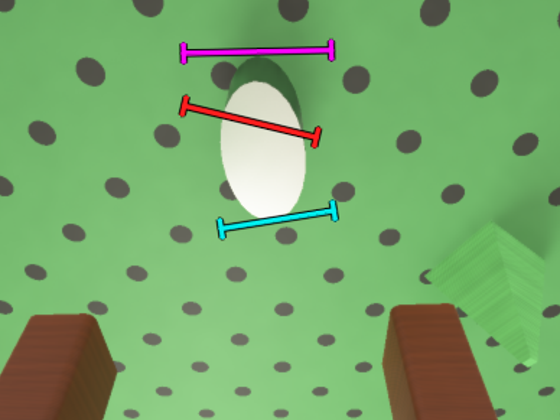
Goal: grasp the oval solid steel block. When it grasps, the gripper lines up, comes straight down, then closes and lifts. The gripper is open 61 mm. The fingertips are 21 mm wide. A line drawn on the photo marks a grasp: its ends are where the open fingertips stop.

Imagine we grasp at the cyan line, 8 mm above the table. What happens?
The fingers miss it, and close on air.
